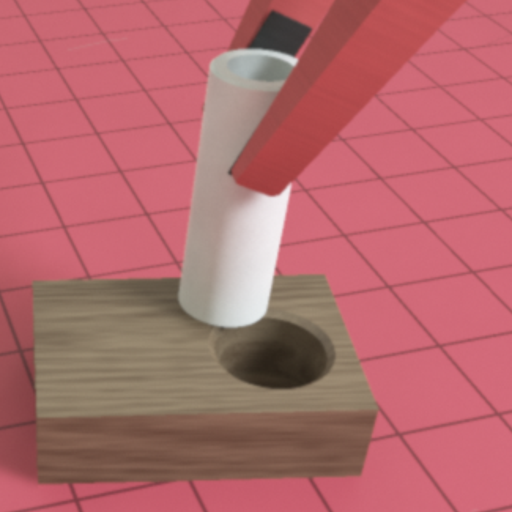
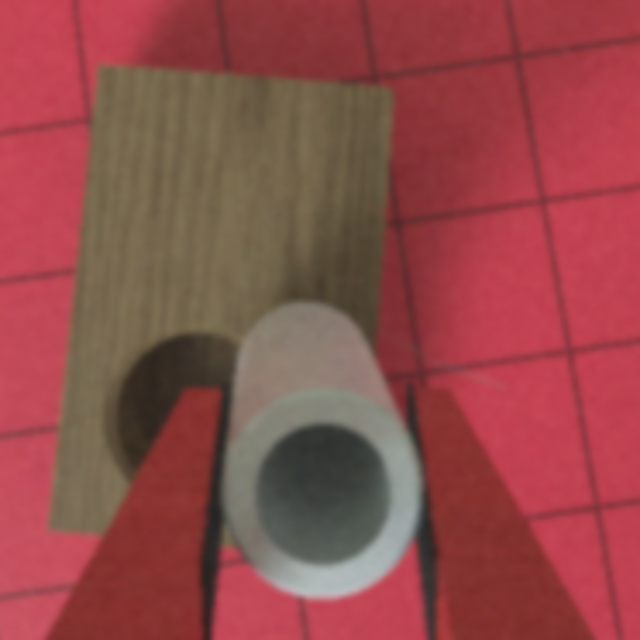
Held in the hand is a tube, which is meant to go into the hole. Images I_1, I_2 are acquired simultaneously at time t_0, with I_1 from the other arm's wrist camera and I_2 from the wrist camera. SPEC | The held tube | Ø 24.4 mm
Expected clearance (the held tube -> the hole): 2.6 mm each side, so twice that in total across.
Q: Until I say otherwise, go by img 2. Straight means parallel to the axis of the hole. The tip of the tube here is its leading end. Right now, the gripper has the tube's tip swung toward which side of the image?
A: Left
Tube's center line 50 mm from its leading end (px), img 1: [249, 137]
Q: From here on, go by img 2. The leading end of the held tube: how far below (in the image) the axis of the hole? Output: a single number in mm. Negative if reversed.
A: -8.4
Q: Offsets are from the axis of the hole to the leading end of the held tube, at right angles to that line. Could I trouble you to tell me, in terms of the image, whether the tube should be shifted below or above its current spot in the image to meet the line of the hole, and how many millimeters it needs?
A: Below, 8.4 mm
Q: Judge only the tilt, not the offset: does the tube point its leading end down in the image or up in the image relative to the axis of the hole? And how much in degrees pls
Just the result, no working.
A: Up, 3°
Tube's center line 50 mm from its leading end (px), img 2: [316, 449]
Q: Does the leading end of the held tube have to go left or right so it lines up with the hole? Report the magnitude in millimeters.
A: Left, 19.9 mm
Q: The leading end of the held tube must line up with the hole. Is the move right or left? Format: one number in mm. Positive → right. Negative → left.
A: -19.9
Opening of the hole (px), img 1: [271, 347]
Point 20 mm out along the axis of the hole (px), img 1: [281, 286]
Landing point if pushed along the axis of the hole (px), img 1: [222, 303]
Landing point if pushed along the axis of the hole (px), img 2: [304, 369]
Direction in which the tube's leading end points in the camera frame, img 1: [-0.03, 0.81, 0.59]
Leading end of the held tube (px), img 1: [222, 300]
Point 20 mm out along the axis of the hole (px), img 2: [182, 442]
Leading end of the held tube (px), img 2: [304, 370]
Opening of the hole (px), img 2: [195, 417]
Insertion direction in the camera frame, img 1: [0.01, 0.78, 0.63]
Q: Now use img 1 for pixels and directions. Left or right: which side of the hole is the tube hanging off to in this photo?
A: left
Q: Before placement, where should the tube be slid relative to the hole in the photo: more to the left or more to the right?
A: It should be slid more to the right.
